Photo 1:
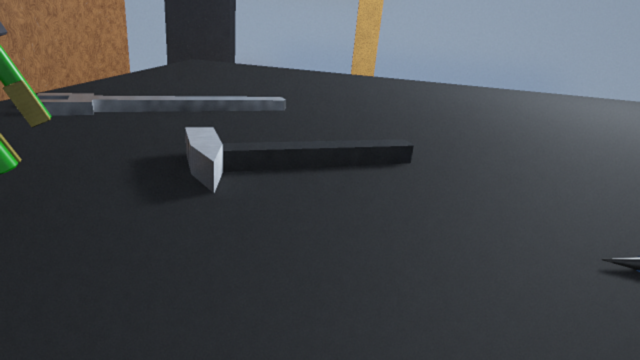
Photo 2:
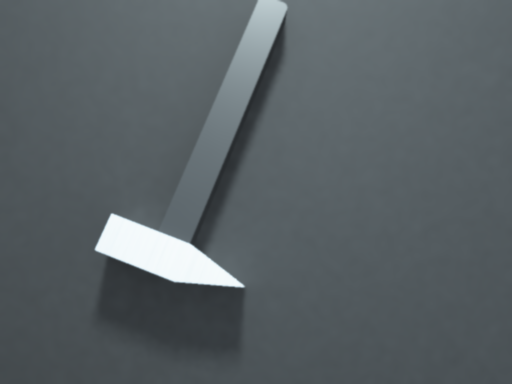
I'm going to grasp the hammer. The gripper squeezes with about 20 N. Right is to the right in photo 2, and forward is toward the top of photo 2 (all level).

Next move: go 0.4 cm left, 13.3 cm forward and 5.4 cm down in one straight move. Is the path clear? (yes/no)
no
